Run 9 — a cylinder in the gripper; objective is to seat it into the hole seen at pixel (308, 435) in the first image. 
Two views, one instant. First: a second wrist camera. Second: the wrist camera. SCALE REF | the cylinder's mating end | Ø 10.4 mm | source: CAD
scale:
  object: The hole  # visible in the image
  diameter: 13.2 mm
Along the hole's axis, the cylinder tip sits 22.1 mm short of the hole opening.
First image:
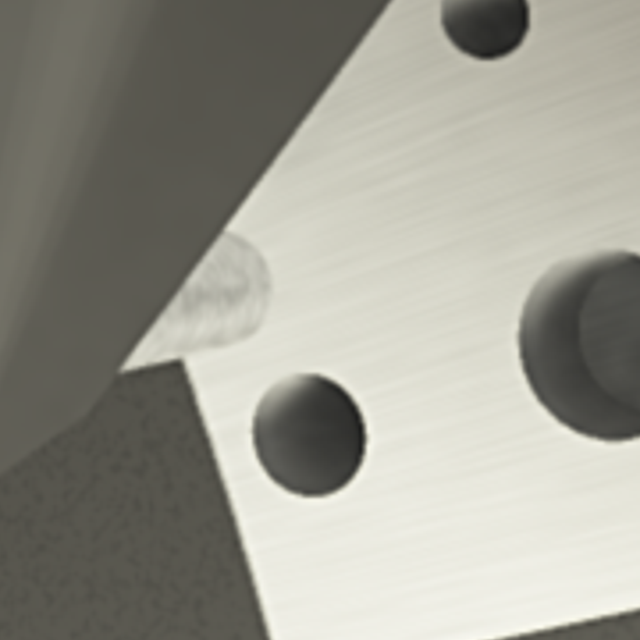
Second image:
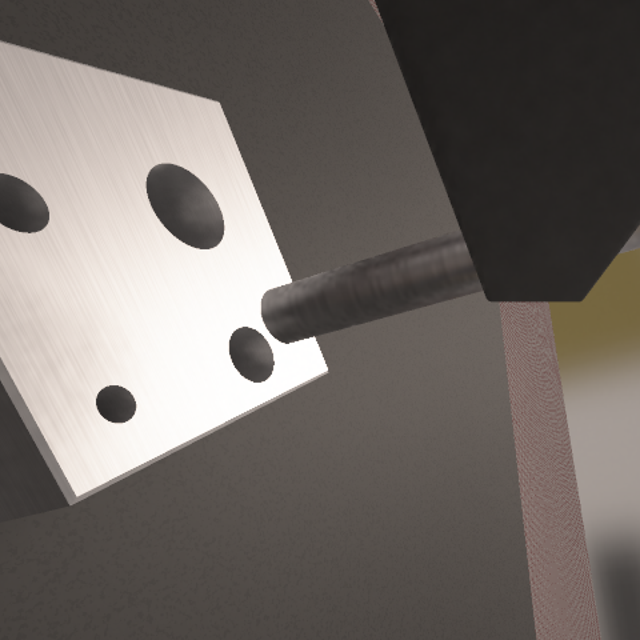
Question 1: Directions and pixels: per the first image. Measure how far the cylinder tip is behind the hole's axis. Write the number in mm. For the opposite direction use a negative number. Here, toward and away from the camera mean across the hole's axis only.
-2.8

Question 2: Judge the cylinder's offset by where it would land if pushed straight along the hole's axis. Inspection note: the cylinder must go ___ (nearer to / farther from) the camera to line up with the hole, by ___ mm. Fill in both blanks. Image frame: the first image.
Farther from, 2.8 mm
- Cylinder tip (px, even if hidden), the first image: [223, 287]
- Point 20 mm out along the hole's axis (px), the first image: [234, 456]
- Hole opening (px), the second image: [252, 354]
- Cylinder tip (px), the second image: [278, 317]
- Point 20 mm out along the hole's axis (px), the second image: [323, 331]
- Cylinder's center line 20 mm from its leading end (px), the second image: [372, 289]
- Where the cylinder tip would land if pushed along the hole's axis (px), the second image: [192, 347]
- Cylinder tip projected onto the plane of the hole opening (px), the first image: [307, 286]
